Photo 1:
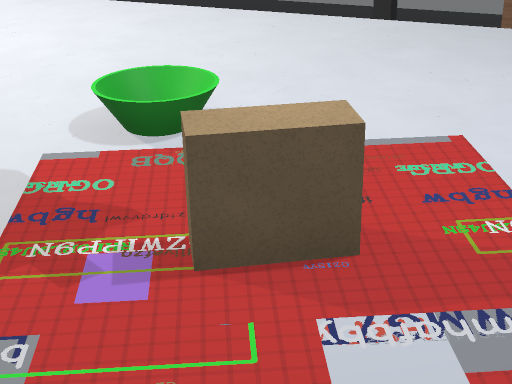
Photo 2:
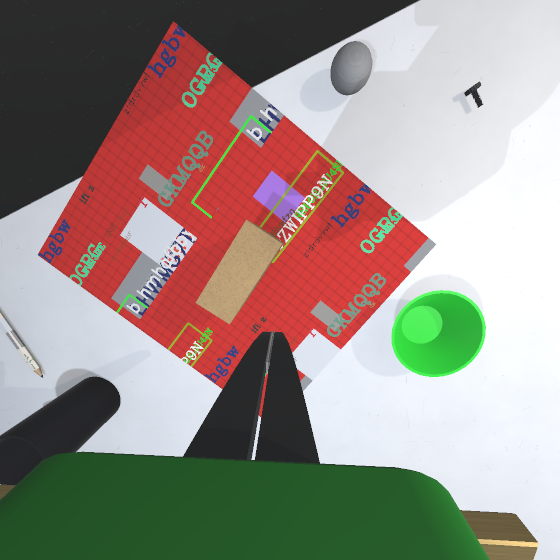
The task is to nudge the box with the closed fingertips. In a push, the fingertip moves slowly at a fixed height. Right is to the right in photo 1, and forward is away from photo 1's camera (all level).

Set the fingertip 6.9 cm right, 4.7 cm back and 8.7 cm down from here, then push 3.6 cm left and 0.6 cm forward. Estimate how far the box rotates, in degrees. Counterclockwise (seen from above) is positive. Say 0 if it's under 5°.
11
